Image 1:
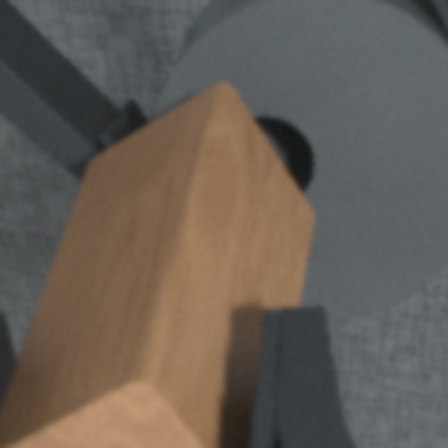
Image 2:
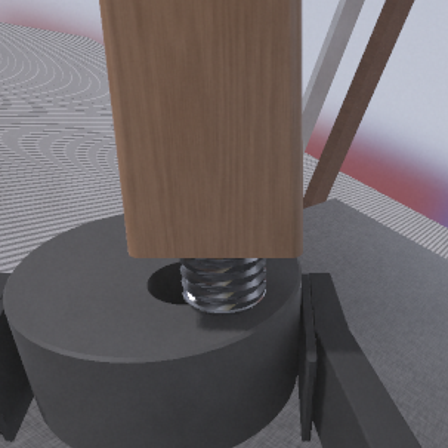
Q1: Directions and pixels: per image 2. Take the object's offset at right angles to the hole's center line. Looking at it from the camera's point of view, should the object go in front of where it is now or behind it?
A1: behind
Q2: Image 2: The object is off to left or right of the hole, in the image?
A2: Right
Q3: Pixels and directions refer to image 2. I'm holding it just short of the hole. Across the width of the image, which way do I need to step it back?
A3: To the left.
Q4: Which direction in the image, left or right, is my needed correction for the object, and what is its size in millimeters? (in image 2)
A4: Left, 6.6 mm
